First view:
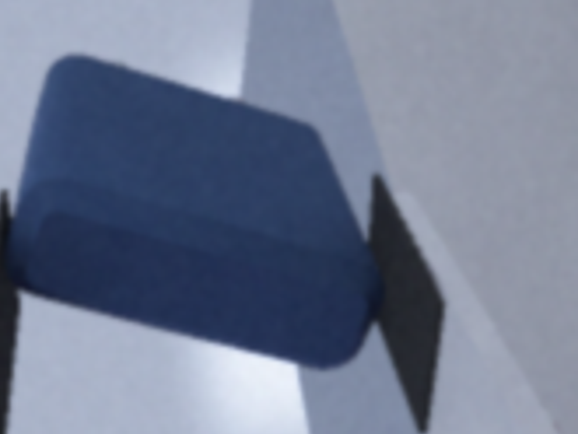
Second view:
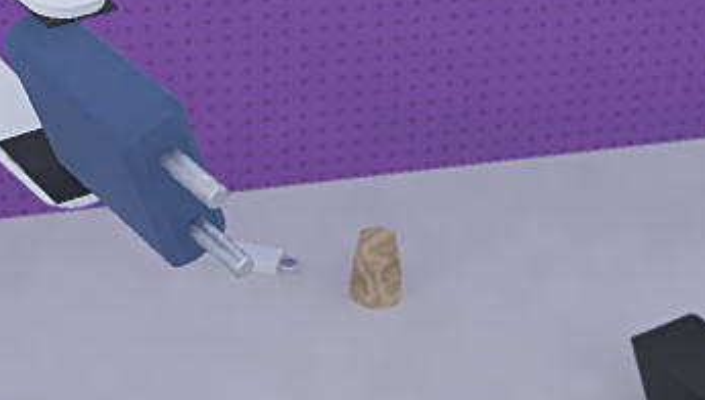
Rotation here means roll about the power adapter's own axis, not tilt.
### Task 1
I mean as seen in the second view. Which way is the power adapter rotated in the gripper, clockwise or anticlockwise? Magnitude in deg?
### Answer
anticlockwise, 19.8°

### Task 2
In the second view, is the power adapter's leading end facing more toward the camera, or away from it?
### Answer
toward

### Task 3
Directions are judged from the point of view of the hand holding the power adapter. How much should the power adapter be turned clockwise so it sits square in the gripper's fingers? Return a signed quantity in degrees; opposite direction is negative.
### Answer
-19.8
